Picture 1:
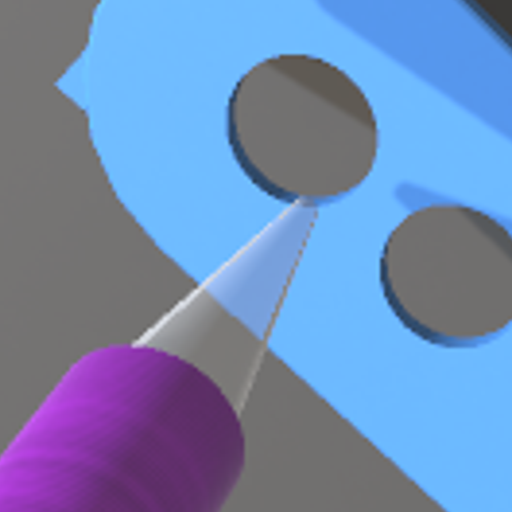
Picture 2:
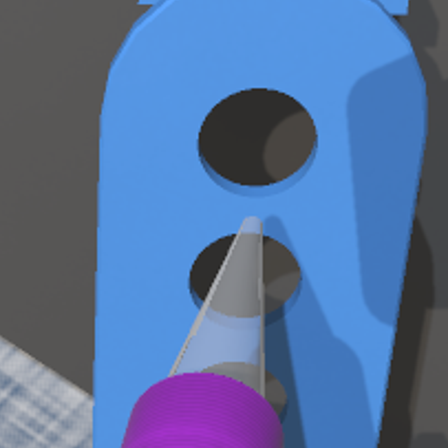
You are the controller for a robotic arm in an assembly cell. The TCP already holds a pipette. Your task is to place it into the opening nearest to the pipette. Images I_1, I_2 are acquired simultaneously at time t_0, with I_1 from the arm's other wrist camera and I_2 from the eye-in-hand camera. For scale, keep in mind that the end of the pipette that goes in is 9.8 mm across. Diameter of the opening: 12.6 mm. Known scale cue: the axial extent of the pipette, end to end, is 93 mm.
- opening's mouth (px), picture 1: (301, 131)
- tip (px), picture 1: (305, 209)
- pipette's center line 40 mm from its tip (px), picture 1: (125, 468)
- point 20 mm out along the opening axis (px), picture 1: (235, 207)
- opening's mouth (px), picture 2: (257, 144)
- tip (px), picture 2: (252, 224)
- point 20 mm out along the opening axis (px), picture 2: (262, 235)
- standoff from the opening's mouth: 10.3 mm
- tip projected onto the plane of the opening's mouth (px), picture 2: (250, 178)
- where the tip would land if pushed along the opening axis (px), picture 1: (336, 170)

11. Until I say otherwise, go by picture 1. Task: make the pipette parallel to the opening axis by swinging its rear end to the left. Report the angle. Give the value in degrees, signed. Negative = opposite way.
-4

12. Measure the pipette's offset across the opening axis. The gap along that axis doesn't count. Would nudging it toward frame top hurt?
No

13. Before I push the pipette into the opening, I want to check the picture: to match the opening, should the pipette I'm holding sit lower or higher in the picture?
higher

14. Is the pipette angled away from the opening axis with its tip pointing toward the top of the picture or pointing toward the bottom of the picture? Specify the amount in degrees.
up, 7°

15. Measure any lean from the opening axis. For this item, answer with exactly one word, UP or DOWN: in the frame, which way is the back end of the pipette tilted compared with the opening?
DOWN

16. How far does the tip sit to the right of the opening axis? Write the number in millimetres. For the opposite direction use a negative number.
2.6

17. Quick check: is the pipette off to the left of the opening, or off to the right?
It's off to the right.
